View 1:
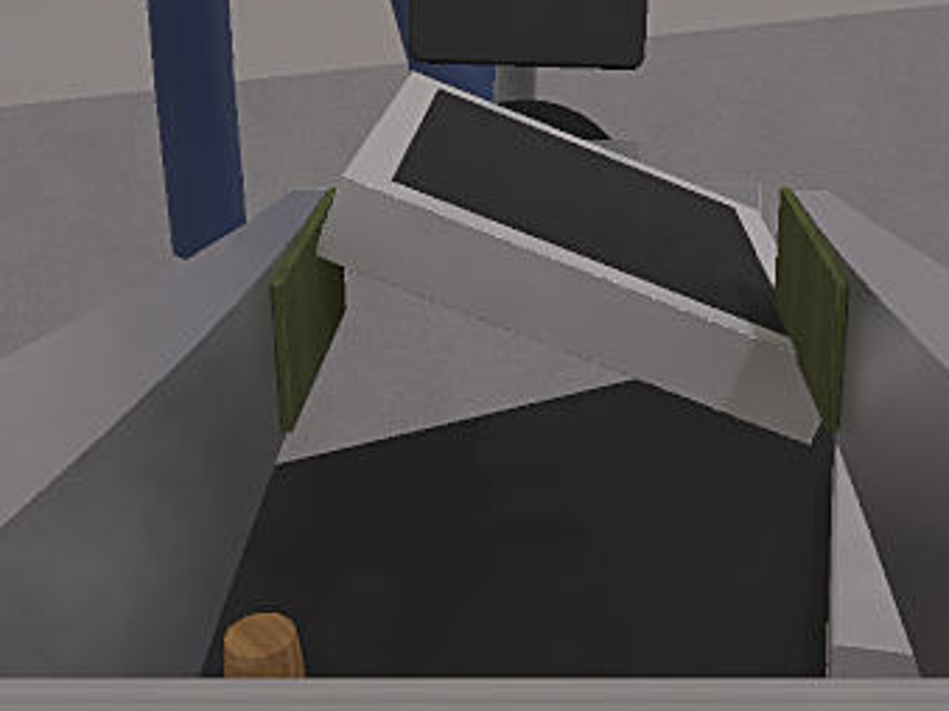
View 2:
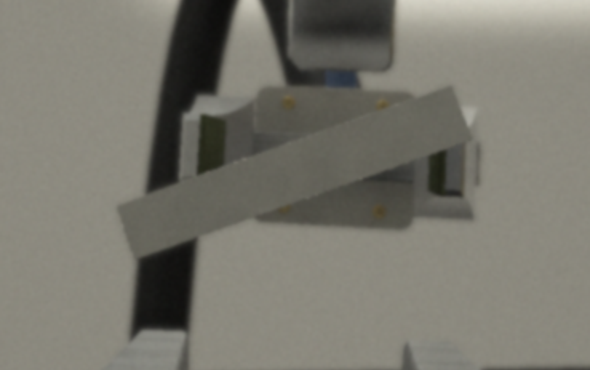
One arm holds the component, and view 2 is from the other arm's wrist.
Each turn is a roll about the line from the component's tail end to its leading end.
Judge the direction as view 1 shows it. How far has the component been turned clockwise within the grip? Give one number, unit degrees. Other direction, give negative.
22.4

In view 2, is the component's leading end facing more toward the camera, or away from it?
Toward

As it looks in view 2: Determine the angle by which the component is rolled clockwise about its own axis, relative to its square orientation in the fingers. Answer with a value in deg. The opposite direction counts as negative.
-22.4

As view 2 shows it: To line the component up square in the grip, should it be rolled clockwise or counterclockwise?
Clockwise
